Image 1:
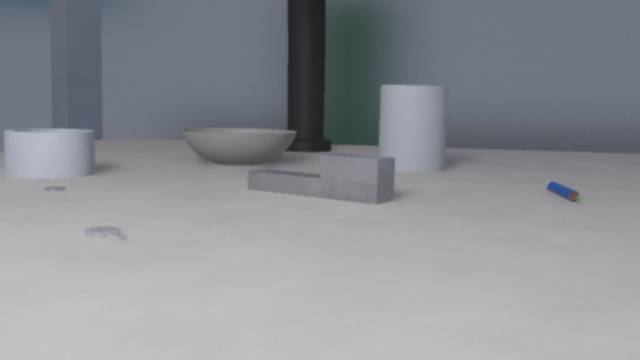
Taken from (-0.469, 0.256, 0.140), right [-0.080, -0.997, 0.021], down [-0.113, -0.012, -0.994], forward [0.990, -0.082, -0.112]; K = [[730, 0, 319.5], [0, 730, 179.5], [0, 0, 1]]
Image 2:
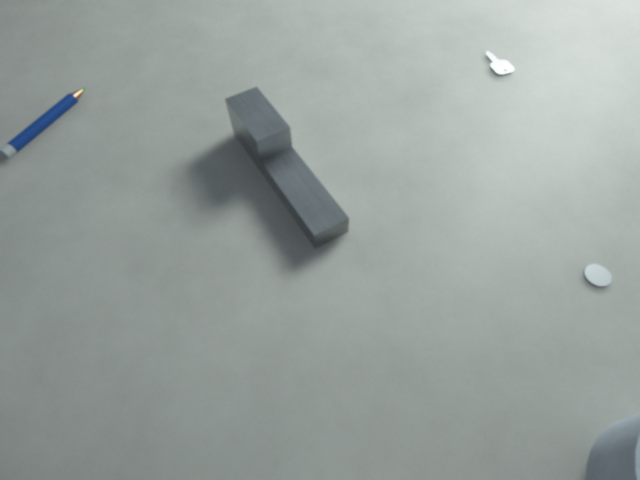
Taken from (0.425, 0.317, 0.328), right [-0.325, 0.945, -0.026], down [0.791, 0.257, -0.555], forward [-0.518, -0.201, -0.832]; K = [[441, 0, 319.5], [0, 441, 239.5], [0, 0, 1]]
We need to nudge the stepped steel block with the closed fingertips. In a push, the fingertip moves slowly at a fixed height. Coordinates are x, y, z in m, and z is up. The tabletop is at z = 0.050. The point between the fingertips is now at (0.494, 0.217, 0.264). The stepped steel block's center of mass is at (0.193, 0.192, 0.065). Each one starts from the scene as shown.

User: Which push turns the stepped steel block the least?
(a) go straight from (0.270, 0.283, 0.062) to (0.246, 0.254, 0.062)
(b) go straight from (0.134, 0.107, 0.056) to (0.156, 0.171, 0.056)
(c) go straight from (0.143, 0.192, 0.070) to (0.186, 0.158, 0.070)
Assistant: (a)

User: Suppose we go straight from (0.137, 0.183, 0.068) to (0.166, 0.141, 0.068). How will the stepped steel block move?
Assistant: It slides, and turns counterclockwise by about 20° (seen from above).
